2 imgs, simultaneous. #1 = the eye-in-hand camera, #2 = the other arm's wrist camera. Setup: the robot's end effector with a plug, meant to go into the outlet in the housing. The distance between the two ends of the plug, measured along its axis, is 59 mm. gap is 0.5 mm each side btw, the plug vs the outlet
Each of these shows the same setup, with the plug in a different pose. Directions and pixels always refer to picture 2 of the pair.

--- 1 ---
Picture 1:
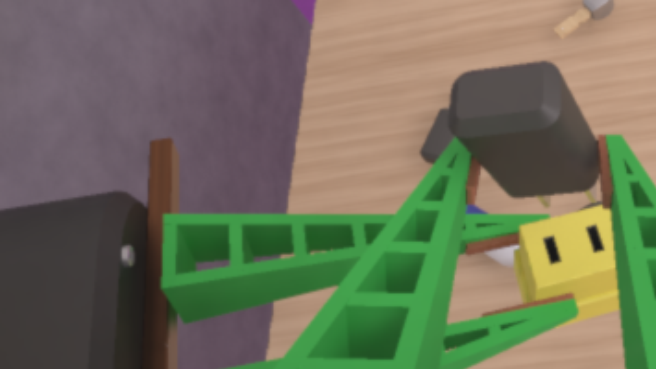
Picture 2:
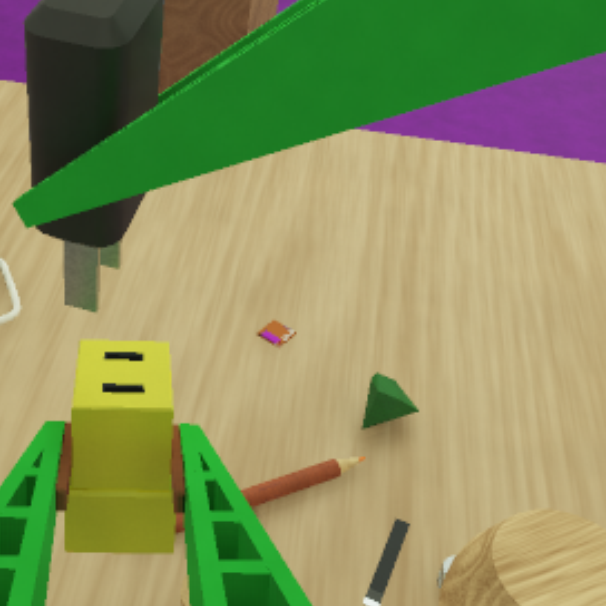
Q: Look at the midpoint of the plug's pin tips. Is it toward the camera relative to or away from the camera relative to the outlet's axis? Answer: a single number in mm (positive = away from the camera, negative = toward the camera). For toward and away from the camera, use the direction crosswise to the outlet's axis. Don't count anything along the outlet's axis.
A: 0.2

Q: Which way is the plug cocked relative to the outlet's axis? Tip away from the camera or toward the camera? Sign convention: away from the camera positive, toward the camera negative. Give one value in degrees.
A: 18

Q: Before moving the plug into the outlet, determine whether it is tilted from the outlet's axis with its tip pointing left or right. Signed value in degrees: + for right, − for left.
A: -1

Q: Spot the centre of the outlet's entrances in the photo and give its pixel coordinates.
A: (123, 371)

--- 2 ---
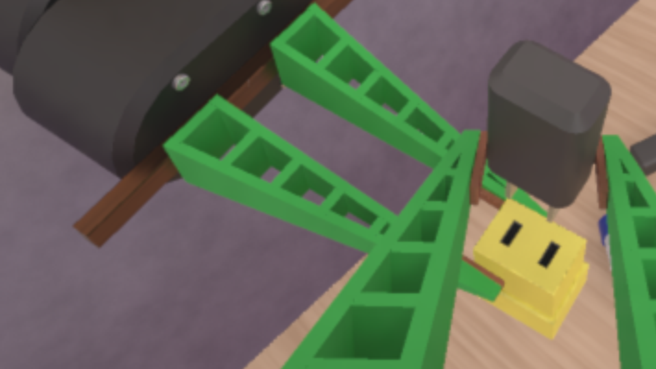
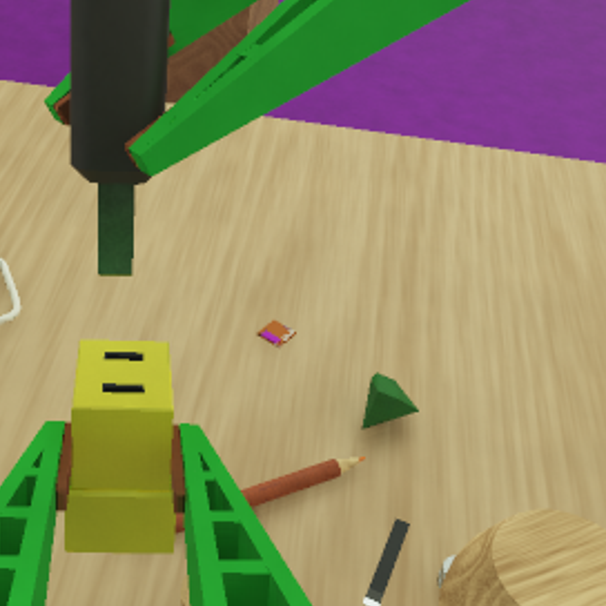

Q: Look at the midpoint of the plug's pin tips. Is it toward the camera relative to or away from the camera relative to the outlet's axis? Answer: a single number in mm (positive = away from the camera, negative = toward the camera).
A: -0.1

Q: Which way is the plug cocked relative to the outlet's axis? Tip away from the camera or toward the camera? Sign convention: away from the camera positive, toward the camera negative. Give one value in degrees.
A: -3

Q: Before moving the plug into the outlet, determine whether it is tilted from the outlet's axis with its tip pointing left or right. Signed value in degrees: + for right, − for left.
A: 0

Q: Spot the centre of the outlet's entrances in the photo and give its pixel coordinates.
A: (123, 371)

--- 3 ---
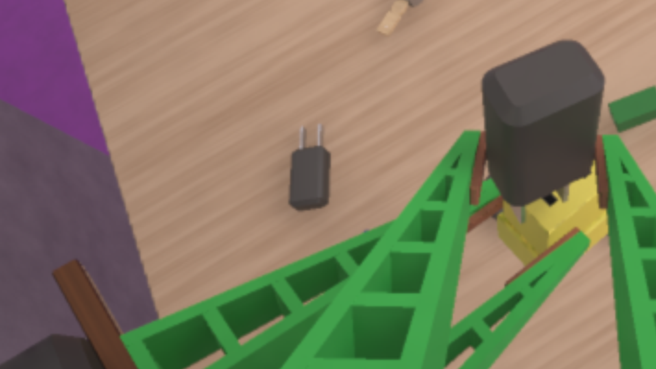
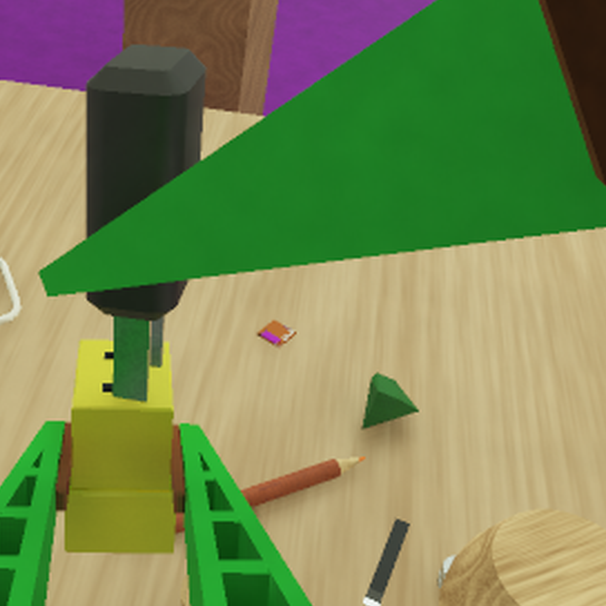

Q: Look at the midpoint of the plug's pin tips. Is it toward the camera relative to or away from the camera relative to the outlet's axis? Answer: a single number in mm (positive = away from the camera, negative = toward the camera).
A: -11.0

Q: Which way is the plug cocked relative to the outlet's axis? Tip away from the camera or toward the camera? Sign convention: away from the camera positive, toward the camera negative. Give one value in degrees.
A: 0

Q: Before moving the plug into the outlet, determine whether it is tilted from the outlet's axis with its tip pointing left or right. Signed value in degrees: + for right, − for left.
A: 0

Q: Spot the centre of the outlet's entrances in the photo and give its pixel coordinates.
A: (123, 371)

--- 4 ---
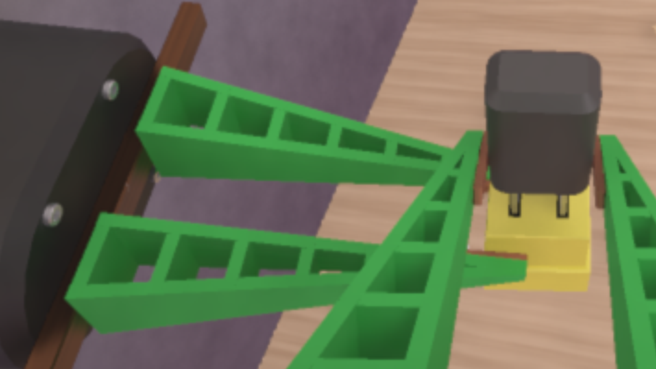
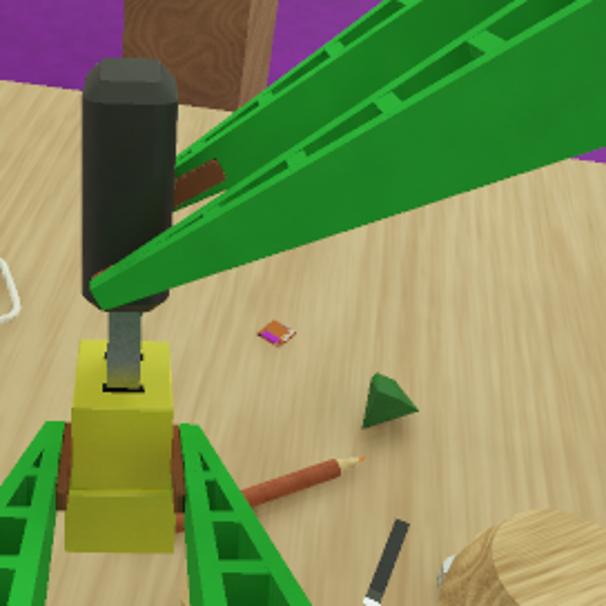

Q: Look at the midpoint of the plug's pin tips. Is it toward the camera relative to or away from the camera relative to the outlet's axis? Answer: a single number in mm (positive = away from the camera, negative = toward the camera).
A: 0.0

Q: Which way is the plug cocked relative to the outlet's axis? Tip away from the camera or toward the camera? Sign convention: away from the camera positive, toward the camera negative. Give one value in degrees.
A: 0

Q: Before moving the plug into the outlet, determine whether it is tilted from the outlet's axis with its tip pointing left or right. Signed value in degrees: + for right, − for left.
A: 0

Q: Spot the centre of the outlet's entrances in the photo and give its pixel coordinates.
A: (123, 371)
